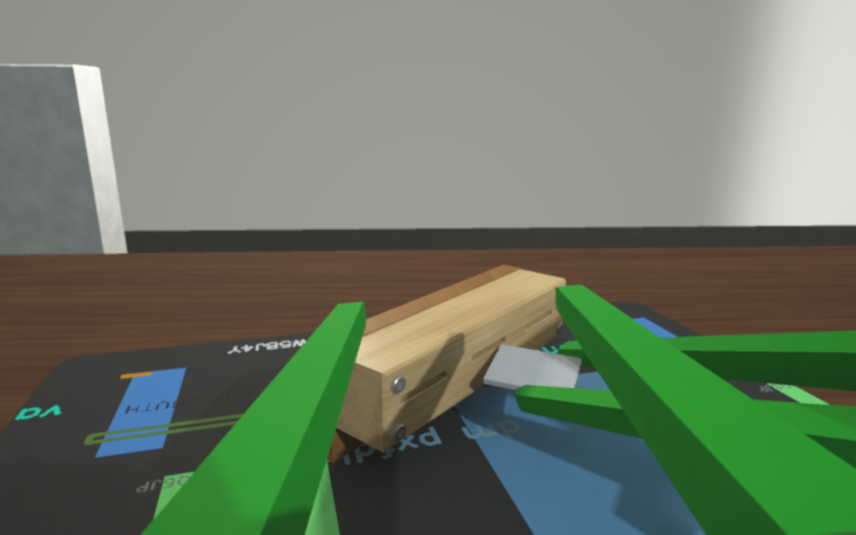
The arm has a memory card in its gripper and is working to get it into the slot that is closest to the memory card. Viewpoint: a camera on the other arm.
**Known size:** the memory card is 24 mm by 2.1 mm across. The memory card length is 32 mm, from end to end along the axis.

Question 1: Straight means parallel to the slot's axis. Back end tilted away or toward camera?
away
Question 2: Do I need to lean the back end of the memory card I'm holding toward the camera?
Yes.
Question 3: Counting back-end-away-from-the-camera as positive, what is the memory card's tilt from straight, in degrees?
14 degrees
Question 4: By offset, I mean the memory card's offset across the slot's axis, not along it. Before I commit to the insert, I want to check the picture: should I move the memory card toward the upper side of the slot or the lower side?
Move it toward the upper side in the picture.
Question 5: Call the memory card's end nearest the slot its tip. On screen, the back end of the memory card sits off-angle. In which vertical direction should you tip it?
Down
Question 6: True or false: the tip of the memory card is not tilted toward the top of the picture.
True
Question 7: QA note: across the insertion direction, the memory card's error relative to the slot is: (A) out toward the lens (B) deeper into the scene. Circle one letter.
A
